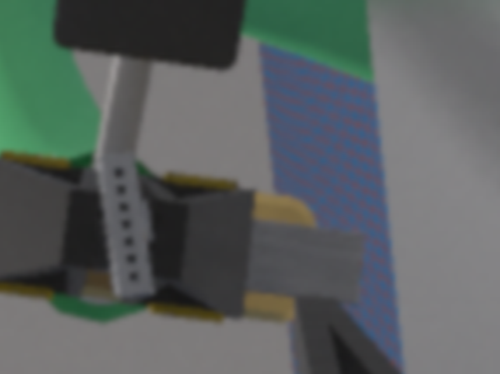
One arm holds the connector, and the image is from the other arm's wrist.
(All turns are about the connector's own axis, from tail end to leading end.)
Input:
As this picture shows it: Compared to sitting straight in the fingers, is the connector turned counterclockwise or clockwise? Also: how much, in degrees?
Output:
15° counterclockwise

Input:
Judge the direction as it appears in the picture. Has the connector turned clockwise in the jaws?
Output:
no

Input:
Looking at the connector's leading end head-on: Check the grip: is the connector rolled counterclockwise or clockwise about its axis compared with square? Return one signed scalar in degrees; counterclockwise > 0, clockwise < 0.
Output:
+15
